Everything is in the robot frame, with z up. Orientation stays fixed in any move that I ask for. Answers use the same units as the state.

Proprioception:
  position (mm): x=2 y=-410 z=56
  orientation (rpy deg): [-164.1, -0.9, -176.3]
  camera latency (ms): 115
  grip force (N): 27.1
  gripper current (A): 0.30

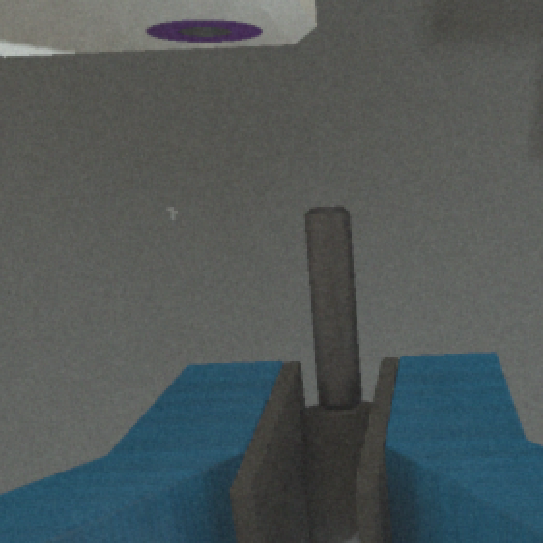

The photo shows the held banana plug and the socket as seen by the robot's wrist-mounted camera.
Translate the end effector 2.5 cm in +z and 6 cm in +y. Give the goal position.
x=2 y=-350 z=81
